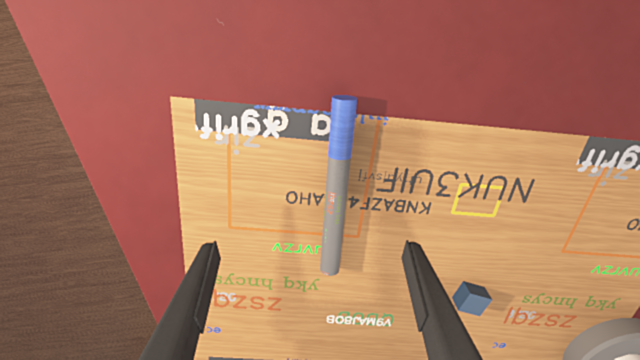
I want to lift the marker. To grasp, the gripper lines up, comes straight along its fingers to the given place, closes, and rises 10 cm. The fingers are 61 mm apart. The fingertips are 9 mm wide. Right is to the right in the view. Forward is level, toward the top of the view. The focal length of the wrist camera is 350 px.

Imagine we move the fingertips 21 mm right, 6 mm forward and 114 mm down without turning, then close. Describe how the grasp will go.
The fingers miss it, and close on air.

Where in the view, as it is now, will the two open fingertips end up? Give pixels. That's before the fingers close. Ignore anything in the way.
(296, 126) and (395, 126)

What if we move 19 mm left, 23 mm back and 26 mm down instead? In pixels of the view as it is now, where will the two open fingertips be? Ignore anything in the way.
(195, 255) and (339, 254)

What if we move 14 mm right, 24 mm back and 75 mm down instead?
(282, 200) and (392, 200)
